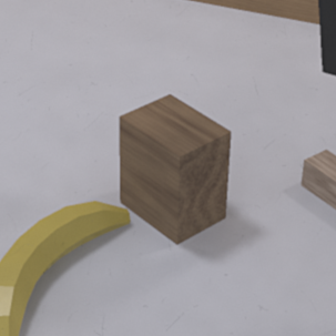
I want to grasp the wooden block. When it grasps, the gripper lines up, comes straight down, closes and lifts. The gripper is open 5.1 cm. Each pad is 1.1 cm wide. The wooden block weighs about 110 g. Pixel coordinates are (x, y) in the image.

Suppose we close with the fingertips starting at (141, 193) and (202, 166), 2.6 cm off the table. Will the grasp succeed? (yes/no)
yes
